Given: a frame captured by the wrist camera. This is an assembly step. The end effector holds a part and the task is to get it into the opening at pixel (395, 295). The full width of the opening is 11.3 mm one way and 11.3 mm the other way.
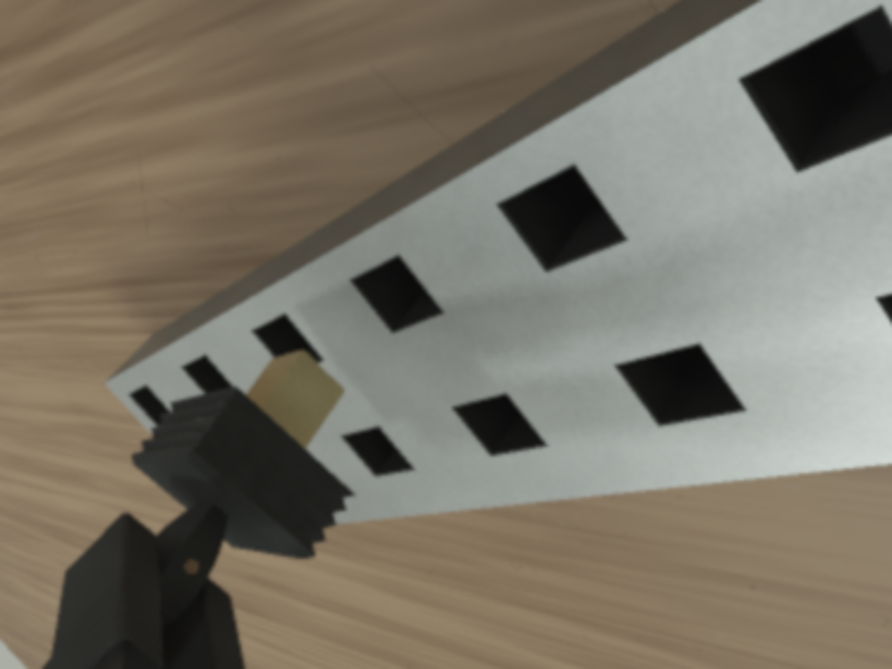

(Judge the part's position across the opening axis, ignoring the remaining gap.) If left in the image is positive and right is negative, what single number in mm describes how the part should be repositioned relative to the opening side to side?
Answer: -2.9 mm
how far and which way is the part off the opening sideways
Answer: 2.9 mm left
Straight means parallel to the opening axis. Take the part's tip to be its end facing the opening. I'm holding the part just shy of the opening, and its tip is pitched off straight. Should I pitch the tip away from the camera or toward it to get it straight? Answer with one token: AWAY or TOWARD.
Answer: AWAY
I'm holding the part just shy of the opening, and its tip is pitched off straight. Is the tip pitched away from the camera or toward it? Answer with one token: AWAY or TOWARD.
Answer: TOWARD
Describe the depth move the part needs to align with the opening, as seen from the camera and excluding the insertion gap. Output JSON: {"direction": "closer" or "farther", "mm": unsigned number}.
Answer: {"direction": "closer", "mm": 11.5}
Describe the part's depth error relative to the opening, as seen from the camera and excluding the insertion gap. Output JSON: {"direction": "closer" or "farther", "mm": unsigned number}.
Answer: {"direction": "farther", "mm": 11.5}
